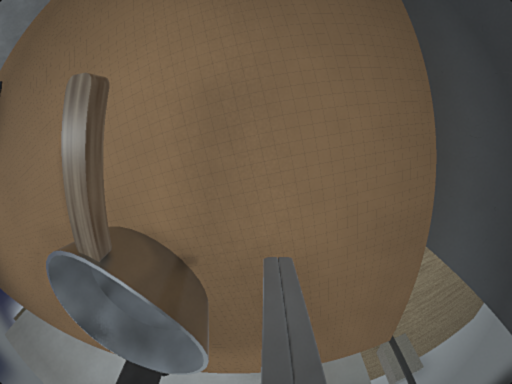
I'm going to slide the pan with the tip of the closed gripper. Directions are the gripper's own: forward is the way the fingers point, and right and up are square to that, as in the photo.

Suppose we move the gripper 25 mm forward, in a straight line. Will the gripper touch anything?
No

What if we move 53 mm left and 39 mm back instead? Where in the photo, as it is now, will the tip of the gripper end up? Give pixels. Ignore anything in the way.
[144, 312]

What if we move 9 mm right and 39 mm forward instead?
[285, 225]

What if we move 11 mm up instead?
[278, 242]

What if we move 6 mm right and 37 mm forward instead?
[281, 226]

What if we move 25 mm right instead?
[324, 259]

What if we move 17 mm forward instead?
[274, 242]
